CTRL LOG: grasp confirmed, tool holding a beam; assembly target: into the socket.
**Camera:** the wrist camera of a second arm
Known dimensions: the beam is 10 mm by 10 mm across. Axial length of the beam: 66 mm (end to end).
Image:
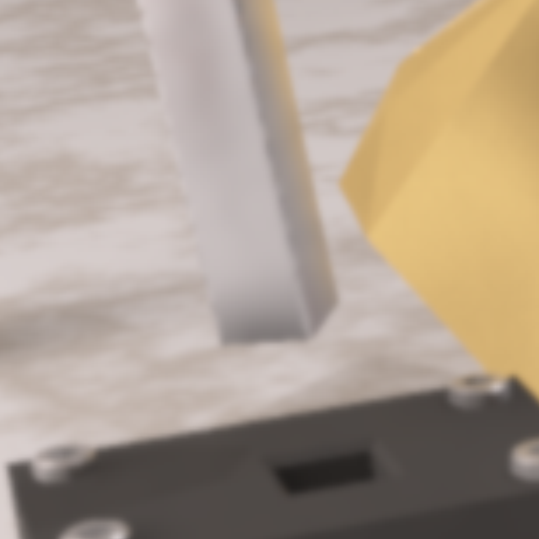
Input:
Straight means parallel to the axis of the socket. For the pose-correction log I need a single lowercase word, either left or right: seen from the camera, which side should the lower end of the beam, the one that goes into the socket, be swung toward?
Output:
left
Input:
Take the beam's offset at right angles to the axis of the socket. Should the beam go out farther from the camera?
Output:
No
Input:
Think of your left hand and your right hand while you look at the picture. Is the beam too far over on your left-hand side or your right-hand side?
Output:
It's too far over on the left-hand side.
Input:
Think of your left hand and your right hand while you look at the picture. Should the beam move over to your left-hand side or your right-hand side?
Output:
It should move over to the right-hand side.
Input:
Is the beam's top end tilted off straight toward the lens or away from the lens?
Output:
Toward the lens, 5 degrees.
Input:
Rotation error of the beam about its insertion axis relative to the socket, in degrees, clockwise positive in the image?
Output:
+30
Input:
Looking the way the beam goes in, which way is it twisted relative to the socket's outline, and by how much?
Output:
Clockwise, 30°
